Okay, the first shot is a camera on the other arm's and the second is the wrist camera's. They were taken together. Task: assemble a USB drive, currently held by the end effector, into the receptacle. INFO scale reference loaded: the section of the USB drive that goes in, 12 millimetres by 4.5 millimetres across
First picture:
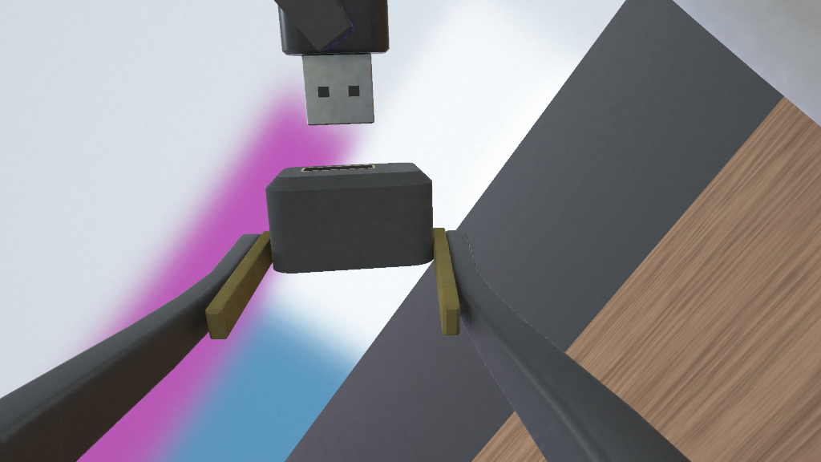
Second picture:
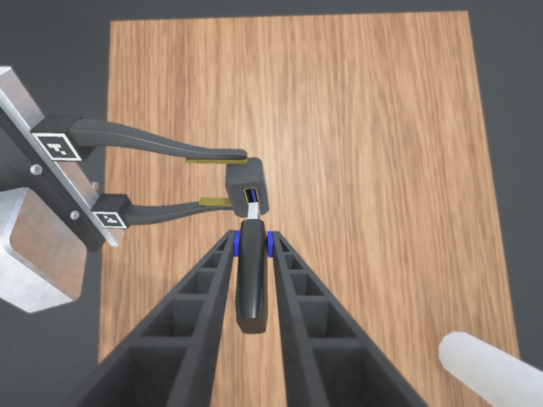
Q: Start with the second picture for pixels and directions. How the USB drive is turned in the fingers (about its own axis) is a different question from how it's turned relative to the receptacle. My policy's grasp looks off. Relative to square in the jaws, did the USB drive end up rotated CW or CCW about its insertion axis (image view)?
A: CCW
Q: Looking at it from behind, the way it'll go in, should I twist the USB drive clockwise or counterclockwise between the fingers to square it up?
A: clockwise
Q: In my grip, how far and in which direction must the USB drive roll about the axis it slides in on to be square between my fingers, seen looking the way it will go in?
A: 10° clockwise
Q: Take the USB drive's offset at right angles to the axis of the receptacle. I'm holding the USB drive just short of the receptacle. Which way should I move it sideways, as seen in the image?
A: Left.
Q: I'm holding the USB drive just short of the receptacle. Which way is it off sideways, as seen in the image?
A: Right.
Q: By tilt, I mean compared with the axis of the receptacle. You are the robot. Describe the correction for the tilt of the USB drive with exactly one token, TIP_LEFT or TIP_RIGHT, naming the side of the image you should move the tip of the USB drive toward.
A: TIP_LEFT
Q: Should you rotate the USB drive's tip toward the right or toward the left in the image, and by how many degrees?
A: Toward the left, 3°
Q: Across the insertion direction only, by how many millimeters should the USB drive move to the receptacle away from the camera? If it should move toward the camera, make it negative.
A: -1 mm
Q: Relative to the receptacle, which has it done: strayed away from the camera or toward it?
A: away
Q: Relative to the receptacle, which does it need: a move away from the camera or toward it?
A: toward
